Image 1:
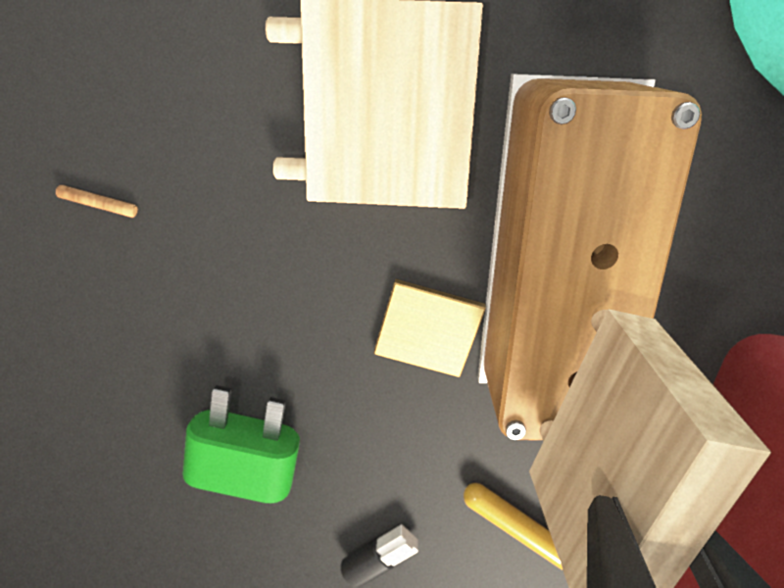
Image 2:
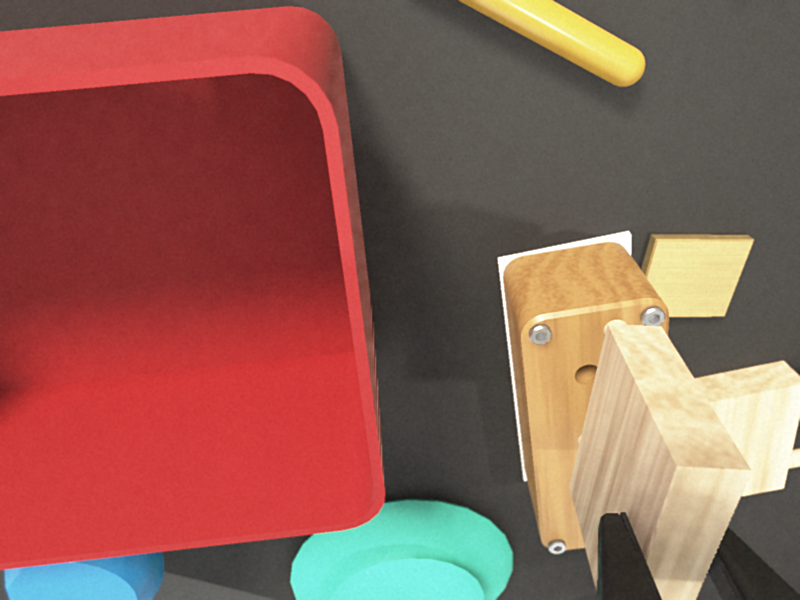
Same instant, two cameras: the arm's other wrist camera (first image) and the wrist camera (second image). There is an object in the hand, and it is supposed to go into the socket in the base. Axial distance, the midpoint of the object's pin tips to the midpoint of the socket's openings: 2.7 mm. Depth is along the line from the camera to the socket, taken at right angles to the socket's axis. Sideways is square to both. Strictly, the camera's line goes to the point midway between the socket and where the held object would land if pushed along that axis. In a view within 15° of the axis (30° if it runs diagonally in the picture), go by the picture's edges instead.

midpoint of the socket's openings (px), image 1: (592, 322)
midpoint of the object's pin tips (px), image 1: (574, 376)
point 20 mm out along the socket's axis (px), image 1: (614, 355)
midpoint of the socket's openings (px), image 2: (589, 424)
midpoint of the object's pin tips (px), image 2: (601, 387)
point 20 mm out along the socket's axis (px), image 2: (607, 471)
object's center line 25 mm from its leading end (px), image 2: (623, 444)
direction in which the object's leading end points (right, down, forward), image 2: [0.04, -0.49, 0.87]
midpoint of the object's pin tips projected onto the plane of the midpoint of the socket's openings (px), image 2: (598, 381)
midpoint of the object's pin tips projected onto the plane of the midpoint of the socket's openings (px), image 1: (572, 371)
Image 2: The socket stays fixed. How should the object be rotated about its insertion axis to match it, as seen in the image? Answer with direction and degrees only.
counterclockwise 12.4 degrees
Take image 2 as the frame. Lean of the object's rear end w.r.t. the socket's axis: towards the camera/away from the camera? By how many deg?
4.0° towards
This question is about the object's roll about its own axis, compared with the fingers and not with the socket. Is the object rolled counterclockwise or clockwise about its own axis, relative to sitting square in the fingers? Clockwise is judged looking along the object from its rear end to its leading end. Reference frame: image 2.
clockwise
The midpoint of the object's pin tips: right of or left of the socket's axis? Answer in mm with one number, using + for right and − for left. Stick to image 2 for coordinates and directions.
+7.7
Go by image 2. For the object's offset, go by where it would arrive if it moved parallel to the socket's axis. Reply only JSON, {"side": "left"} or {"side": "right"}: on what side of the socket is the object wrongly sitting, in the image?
{"side": "right"}
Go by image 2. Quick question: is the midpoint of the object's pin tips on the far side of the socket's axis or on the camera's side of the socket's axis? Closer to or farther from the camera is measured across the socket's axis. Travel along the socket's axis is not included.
camera's side
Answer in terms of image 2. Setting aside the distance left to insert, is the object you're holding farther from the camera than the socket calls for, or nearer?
Nearer
